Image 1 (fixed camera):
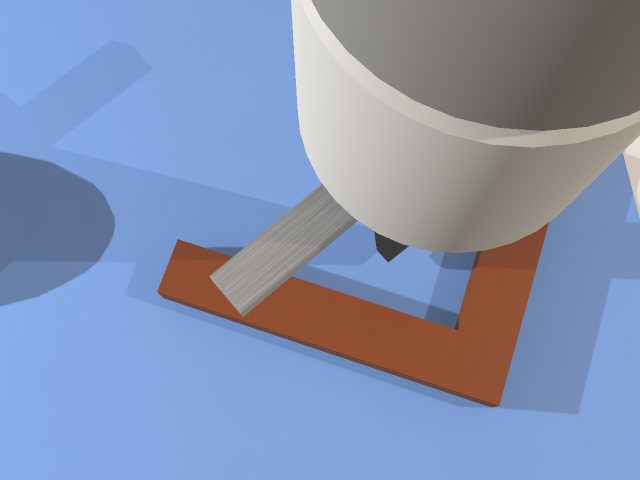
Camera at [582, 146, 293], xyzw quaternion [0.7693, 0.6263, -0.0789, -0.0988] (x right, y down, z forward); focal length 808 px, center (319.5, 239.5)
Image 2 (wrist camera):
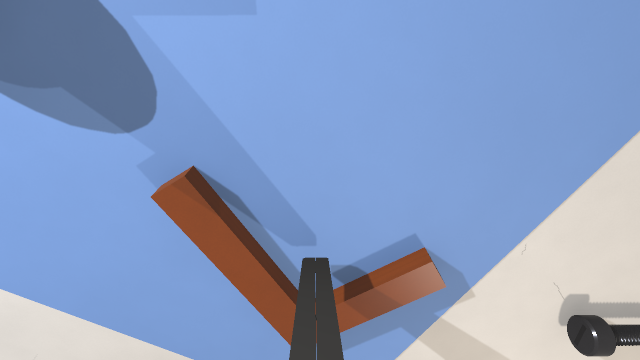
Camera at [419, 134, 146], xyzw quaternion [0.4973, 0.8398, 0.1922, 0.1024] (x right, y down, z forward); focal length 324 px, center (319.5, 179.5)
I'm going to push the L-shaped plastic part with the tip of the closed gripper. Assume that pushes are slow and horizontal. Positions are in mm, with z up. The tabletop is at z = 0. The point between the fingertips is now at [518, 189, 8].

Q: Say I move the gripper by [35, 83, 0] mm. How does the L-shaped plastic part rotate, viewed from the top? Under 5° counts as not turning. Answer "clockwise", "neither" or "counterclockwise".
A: clockwise

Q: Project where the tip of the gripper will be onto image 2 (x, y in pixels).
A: [404, 349]

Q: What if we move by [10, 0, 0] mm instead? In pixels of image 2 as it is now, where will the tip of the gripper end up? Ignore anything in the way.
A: [306, 274]

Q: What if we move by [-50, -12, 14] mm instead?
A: [347, 190]

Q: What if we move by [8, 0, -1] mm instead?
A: [308, 269]
